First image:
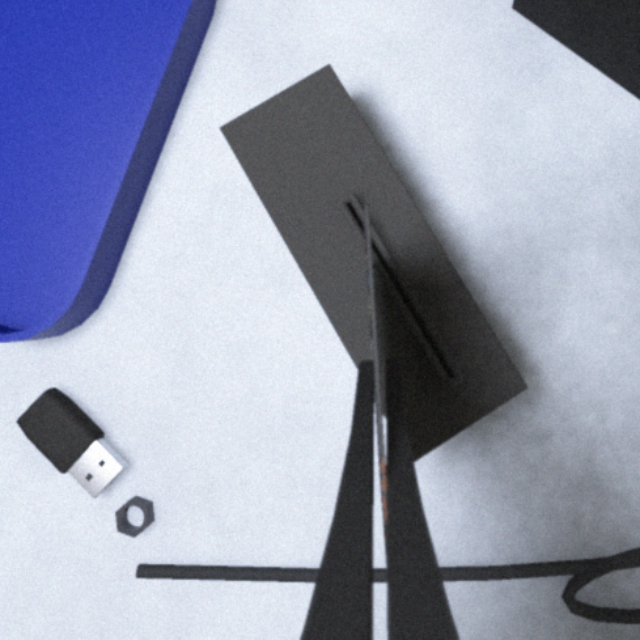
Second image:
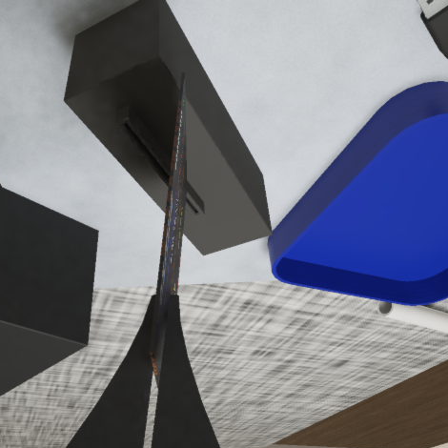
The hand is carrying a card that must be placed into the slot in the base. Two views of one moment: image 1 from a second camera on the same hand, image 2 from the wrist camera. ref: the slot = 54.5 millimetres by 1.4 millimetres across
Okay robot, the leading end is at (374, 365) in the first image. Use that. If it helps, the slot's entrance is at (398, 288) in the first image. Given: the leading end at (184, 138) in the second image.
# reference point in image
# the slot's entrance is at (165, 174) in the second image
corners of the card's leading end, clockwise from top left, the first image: (366, 266), (369, 266), (382, 470), (378, 470)
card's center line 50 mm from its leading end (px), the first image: (375, 369)
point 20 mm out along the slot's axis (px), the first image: (393, 286)
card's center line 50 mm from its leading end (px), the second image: (172, 264)
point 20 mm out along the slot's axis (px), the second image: (165, 215)
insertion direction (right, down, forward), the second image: [-0.03, -0.83, 0.56]
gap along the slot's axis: 1.6 mm
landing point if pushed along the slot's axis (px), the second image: (184, 135)
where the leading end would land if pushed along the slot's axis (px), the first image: (374, 364)
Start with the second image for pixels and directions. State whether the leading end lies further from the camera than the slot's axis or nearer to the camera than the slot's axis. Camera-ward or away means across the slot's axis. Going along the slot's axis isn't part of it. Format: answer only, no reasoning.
nearer
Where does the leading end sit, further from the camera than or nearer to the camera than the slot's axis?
nearer
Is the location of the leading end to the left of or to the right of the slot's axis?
right
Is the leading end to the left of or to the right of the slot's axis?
right
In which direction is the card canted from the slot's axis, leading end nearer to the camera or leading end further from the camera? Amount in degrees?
nearer, 3.1 degrees
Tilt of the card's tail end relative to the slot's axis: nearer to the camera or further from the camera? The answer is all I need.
further
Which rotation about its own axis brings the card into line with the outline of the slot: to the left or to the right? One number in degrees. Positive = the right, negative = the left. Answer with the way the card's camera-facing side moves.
-26.8
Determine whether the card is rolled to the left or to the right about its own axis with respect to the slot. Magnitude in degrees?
right, 26.8 degrees
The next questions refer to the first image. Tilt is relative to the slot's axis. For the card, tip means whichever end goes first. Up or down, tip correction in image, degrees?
Up 3.5°
